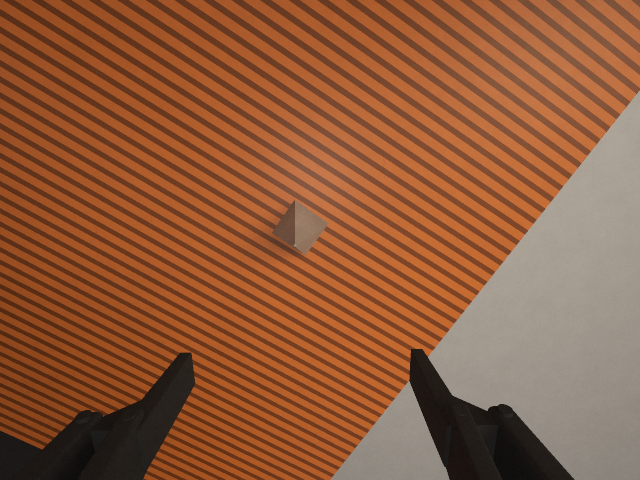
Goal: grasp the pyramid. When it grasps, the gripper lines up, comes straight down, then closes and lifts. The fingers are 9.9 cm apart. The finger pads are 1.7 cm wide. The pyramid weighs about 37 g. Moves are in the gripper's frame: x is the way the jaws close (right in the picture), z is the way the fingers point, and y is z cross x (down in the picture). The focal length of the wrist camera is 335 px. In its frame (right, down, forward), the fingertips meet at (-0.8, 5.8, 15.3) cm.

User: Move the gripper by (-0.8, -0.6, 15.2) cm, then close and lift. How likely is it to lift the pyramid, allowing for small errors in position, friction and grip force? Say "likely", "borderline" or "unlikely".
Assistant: unlikely
